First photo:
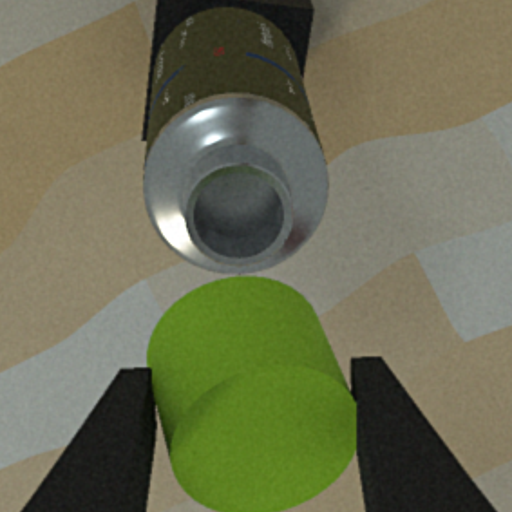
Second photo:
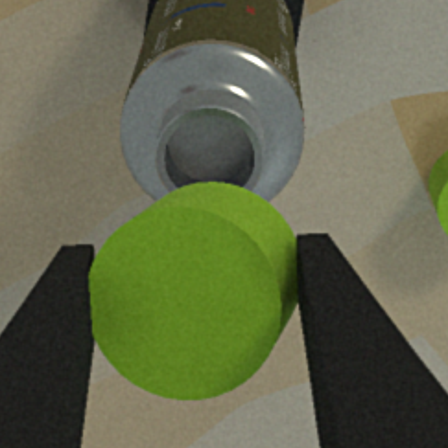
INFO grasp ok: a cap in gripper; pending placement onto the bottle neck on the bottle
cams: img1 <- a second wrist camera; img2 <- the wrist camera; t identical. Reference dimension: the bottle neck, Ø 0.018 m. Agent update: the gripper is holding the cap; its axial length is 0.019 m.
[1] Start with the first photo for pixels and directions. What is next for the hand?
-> Tilt the cap's tail end 9 deg left and 11 deg towards the camera, pivoting on its leading end. Shift the cap 2.1 mm right. Then push it straight on.
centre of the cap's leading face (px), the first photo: [234, 349]
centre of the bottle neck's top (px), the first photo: [238, 216]
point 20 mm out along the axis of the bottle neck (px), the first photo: [242, 263]
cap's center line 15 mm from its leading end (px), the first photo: [259, 421]
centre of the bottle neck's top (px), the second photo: [209, 158]
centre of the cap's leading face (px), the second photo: [214, 269]
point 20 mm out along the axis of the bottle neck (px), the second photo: [205, 201]
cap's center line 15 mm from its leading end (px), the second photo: [189, 296]
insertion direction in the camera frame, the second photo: [0.04, -0.37, 0.93]
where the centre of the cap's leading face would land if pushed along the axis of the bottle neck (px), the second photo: [222, 154]
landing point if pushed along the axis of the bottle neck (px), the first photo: [226, 220]
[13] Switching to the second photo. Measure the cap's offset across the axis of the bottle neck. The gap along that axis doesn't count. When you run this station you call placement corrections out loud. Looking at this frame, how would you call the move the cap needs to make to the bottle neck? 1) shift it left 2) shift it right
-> 1
